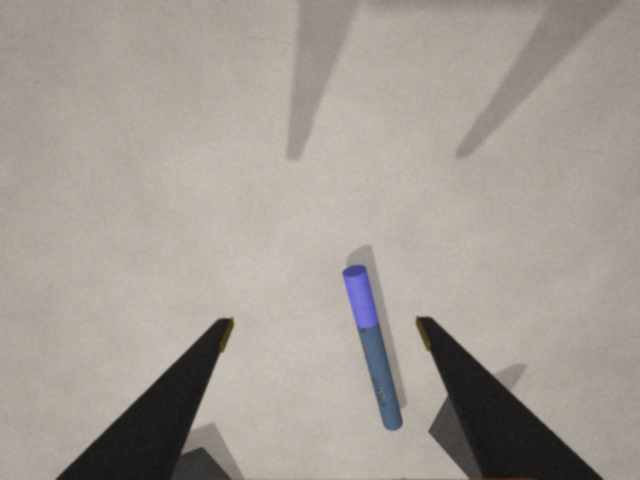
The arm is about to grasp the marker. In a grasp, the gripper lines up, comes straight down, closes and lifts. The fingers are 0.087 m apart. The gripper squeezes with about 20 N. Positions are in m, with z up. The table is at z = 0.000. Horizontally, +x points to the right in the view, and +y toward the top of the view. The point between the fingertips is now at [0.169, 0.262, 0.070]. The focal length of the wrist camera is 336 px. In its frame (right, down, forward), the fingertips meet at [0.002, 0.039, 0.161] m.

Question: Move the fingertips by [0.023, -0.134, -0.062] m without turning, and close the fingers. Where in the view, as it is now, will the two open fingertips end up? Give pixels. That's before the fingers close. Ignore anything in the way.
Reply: [297, 415] and [406, 415]

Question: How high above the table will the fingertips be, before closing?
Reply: 0.008 m

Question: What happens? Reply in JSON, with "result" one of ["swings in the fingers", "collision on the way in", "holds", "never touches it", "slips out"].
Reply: {"result": "holds"}

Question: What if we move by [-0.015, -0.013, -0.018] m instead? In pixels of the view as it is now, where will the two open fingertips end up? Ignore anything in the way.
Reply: [216, 320] and [376, 319]

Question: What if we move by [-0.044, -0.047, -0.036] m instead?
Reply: [186, 348] and [323, 347]

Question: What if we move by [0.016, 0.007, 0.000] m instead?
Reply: [266, 308] and [451, 306]

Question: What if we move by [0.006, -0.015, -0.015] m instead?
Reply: [254, 328] and [416, 327]

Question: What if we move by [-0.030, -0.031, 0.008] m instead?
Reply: [175, 382] and [351, 381]

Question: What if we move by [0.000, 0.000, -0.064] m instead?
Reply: [257, 263] and [390, 261]

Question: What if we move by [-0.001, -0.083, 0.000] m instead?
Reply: [246, 442] and [398, 442]

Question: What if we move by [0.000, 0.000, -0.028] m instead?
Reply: [246, 291] and [402, 290]
